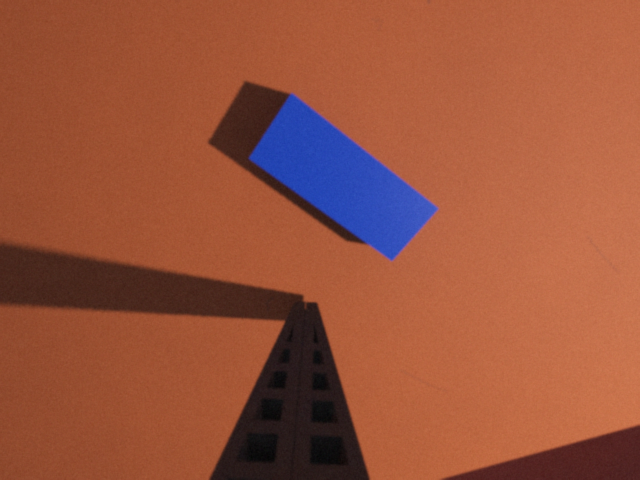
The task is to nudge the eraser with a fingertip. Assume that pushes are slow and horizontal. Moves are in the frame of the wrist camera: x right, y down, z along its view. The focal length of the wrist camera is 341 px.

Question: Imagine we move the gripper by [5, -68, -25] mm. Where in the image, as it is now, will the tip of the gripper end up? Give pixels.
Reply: [316, 114]

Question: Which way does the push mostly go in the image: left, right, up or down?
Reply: up

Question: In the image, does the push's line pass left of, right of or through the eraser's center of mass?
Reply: Left of it

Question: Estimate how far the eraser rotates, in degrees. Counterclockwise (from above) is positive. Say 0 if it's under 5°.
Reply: -41

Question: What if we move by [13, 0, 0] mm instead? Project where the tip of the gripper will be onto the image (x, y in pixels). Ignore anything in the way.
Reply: [339, 315]
